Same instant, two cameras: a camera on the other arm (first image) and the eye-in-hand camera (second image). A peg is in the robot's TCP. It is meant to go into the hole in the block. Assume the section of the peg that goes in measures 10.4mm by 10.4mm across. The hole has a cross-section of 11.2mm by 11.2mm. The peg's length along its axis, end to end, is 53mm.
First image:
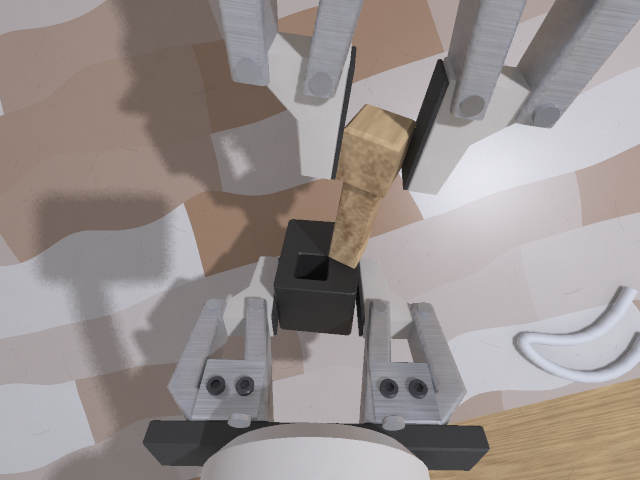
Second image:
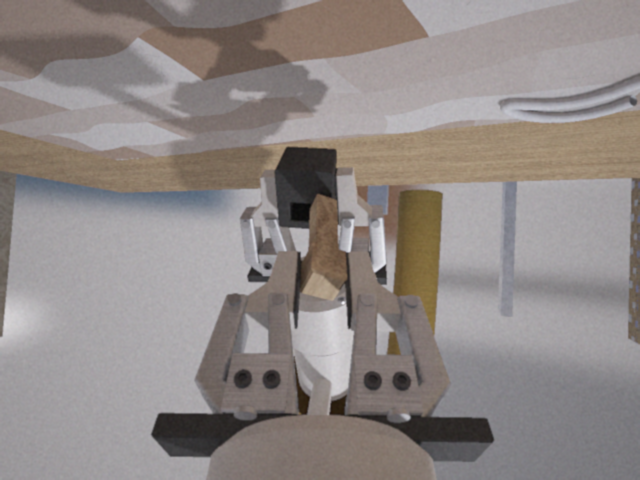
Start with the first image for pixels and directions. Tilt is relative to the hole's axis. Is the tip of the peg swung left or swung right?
It's swung left.

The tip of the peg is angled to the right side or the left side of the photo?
It is angled to the left side.

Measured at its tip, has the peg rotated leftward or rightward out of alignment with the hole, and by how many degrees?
Leftward, 6°

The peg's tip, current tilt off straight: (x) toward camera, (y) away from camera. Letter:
y

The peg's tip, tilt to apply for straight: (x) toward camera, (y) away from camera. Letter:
x

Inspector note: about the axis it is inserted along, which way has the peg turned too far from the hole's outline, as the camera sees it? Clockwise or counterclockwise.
clockwise

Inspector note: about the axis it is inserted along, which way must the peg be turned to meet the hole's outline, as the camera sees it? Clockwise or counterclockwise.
counterclockwise

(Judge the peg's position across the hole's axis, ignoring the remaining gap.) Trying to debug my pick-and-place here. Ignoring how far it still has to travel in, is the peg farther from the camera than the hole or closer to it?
Farther

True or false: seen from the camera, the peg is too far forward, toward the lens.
False

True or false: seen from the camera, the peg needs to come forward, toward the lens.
True

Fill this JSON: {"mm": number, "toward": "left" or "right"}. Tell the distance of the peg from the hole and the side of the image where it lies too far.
{"mm": 12.1, "toward": "right"}

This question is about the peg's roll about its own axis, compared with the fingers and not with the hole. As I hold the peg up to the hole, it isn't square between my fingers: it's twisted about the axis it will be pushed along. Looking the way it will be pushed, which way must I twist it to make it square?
Counterclockwise

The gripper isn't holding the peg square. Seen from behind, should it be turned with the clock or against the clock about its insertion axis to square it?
It should be turned against the clock.

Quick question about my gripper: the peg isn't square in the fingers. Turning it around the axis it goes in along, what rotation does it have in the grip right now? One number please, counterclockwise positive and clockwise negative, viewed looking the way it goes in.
-21°
